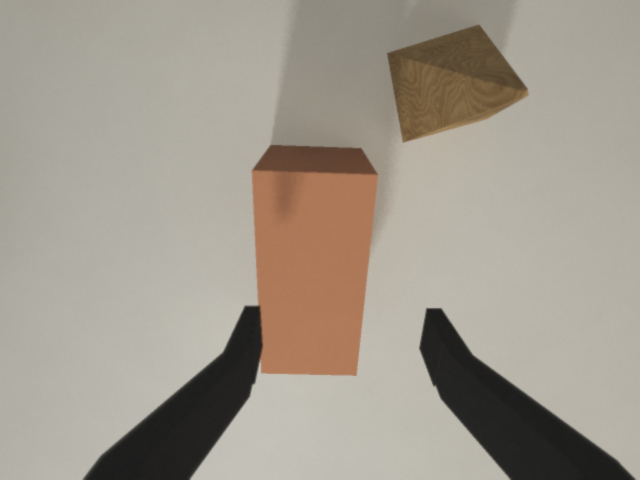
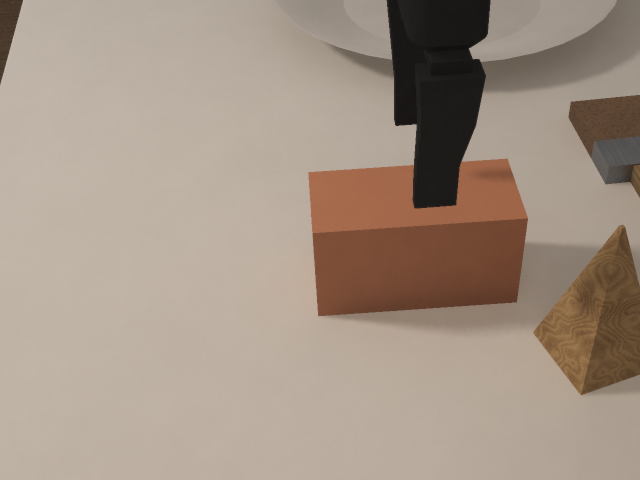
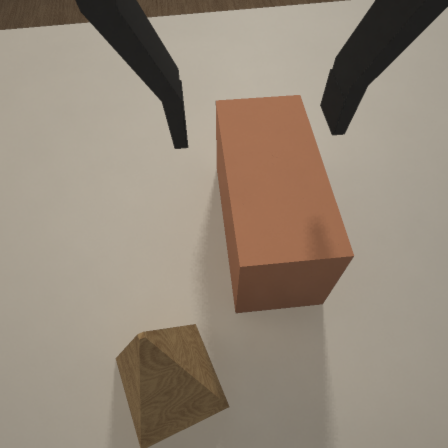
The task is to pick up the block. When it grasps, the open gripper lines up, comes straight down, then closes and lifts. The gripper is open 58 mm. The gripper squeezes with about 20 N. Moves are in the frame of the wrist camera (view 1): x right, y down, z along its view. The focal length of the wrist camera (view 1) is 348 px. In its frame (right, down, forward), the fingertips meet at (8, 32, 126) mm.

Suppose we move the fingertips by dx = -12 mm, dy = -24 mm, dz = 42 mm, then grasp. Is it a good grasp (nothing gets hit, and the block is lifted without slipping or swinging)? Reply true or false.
true
